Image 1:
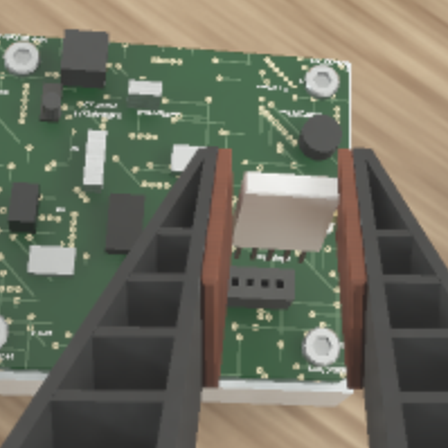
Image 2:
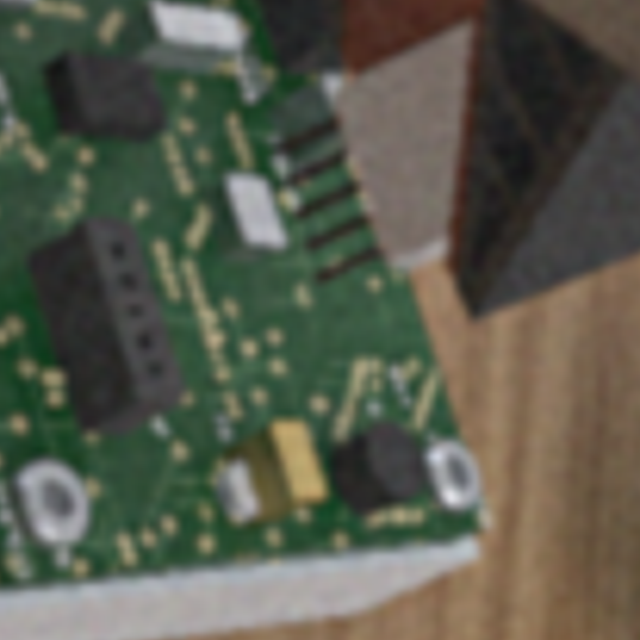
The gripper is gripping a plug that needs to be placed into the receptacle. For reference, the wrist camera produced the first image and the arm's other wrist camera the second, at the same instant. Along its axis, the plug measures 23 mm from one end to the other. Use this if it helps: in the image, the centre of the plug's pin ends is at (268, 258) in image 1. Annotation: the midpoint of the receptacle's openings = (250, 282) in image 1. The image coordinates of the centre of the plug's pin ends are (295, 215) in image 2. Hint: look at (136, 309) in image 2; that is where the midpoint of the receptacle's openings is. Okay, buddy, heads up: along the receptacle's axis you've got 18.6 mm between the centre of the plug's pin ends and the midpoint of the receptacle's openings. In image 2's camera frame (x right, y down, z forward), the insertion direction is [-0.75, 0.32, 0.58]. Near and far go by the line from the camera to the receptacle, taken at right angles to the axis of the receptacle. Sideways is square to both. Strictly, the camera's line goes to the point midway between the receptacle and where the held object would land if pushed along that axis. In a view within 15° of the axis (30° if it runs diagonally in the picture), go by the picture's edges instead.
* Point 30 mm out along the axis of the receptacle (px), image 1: (276, 234)
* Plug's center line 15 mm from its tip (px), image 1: (284, 211)
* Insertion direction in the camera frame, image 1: [-0.17, 0.44, 0.88]
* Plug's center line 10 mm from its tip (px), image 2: (409, 162)
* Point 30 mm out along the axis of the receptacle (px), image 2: (410, 144)
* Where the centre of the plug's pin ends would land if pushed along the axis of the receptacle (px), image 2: (131, 314)
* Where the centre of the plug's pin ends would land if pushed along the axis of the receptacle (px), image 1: (252, 287)
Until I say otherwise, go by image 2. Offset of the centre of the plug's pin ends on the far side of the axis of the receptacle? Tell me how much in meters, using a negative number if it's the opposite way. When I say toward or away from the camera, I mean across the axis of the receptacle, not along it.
-0.001
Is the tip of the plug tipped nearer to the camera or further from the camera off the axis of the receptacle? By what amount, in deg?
12° nearer
